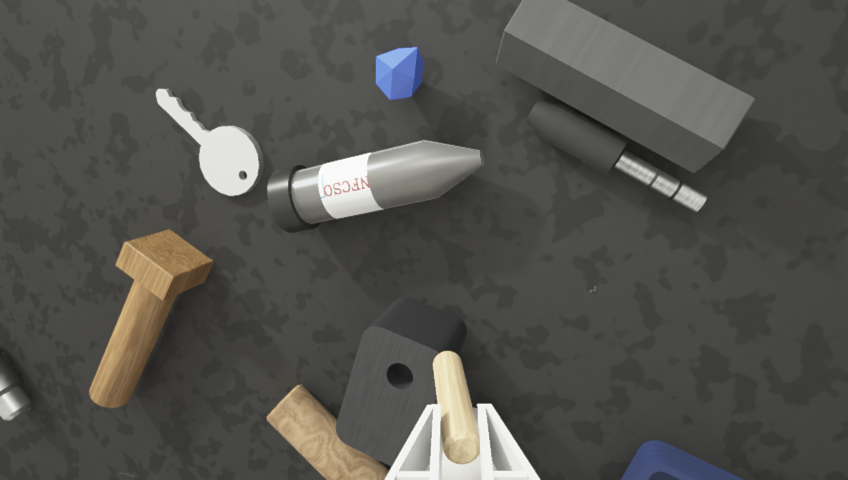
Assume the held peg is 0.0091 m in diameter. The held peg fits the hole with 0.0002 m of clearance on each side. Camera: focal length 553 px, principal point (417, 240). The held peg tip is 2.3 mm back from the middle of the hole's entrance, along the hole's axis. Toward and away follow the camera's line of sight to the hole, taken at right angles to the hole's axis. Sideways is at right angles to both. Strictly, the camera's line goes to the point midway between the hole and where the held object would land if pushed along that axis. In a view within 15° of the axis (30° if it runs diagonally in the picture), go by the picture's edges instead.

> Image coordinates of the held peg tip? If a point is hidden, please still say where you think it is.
(447, 362)
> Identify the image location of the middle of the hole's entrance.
(399, 376)
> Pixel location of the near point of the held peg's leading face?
(452, 354)
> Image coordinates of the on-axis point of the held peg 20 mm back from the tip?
(452, 393)
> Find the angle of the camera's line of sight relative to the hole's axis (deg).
33
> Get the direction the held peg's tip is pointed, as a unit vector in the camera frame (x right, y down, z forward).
[-0.03, -0.22, 0.98]
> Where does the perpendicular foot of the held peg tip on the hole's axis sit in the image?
(397, 379)
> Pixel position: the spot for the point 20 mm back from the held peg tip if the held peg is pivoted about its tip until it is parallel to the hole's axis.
(430, 392)
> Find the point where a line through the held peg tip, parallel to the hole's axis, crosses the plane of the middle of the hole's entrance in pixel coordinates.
(448, 359)
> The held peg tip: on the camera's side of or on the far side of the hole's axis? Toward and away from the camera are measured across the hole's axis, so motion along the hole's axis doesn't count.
camera's side
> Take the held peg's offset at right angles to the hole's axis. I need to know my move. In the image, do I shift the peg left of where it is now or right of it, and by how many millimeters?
Left of it, 10.6 mm
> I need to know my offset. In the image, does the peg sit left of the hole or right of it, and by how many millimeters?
Right of it, 10.6 mm
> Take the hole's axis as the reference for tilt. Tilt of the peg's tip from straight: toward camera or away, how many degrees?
Away, 10°
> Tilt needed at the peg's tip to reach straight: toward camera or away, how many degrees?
Toward, 10°
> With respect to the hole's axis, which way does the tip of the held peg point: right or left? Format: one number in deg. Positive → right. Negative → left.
-16
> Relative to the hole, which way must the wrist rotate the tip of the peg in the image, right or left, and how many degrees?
Right, 16 degrees
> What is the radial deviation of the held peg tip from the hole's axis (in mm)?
18.8
